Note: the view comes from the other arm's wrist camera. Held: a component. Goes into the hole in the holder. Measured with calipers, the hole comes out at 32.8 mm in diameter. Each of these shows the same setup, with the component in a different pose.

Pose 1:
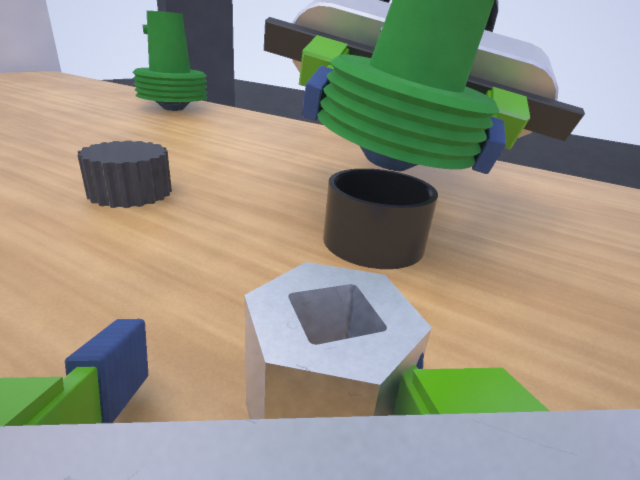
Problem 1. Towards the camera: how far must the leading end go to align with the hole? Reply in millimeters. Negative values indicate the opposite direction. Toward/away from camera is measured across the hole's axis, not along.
12.4
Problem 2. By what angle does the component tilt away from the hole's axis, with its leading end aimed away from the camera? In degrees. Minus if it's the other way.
1
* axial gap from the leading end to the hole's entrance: 5.0 mm

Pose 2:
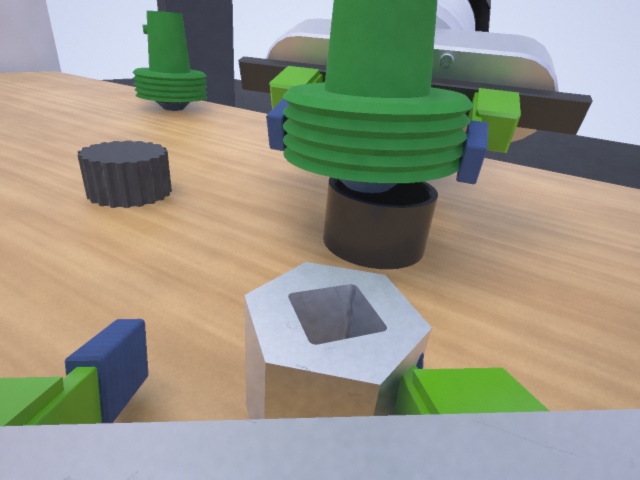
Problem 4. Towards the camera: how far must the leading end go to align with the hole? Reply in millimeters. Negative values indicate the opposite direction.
-2.8
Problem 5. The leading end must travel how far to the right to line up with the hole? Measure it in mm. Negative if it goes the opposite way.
5.1
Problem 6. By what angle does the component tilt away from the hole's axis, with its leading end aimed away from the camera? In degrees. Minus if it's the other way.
0
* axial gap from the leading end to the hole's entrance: 0.6 mm

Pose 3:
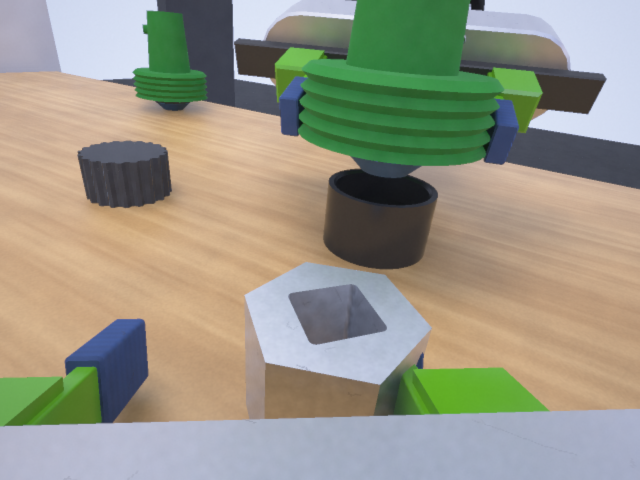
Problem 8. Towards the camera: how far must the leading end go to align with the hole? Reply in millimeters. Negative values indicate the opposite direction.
-5.9
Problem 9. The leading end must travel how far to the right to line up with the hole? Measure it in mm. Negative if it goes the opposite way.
0.3
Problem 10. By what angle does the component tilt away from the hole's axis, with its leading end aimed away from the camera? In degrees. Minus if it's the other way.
0
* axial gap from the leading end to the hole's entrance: 7.6 mm
